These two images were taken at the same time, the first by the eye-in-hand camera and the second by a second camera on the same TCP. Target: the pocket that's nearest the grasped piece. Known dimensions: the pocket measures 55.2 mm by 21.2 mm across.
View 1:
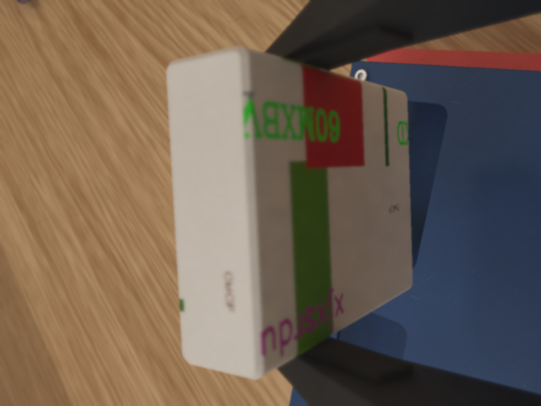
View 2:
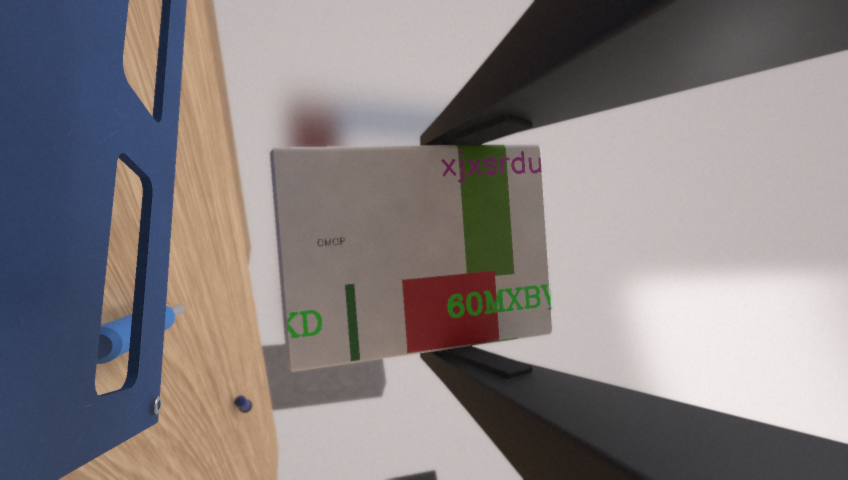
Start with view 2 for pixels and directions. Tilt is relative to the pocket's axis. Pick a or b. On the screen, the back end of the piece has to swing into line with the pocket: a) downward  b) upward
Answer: a
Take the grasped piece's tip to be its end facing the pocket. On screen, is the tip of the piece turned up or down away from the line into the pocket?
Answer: down
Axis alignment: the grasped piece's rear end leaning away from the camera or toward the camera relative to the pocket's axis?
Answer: toward
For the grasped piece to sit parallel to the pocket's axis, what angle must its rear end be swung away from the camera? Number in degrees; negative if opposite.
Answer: 4
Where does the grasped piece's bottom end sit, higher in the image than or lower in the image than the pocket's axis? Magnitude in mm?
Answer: 2.3 mm higher
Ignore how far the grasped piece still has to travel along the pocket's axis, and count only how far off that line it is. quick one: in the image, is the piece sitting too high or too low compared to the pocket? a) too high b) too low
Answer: a
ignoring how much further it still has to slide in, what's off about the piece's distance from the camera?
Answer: it's too close
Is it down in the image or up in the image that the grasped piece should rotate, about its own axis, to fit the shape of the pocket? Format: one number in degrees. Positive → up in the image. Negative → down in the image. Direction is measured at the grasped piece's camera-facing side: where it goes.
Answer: 13
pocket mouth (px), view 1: [401, 185]
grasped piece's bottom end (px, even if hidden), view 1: [379, 191]
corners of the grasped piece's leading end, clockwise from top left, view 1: [349, 101], [404, 94], [410, 286], [356, 281]
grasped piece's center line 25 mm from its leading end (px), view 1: [335, 198]
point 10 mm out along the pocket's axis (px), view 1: [387, 184]
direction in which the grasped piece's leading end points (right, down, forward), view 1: [0.57, -0.08, 0.82]
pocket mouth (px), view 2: [128, 272]
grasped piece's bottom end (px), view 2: [282, 259]
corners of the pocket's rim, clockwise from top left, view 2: [118, 147], [153, 181], [137, 386], [93, 399]
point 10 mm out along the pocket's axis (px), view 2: [175, 271]
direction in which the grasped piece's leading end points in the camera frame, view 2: [-0.97, 0.08, -0.24]
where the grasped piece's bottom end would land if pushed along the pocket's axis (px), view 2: [107, 262]
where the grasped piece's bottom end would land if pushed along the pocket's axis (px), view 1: [430, 192]
